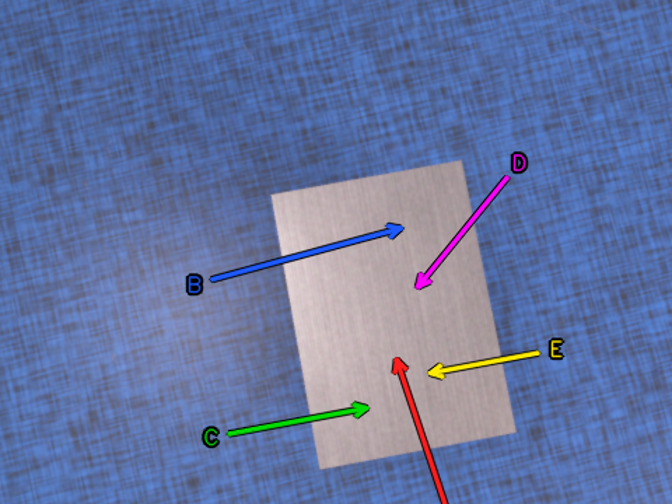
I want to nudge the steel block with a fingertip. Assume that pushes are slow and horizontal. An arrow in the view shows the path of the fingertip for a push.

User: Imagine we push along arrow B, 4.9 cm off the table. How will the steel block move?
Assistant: It slides, and turns clockwise by about 35° (seen from above).
